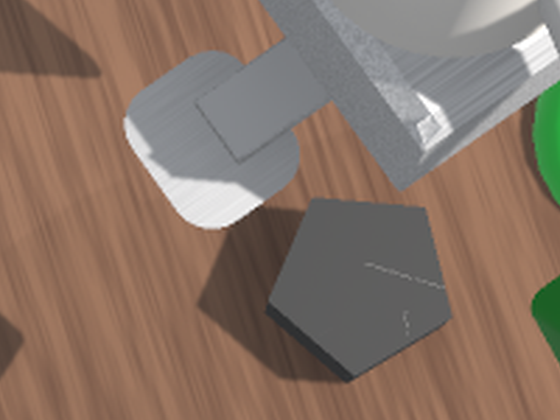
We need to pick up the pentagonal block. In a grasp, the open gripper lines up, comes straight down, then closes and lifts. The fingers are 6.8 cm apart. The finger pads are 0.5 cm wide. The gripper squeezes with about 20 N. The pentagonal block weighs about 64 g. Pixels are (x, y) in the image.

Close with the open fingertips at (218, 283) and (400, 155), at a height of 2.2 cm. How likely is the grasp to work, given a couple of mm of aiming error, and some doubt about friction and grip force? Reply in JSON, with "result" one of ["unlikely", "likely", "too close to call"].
{"result": "unlikely"}
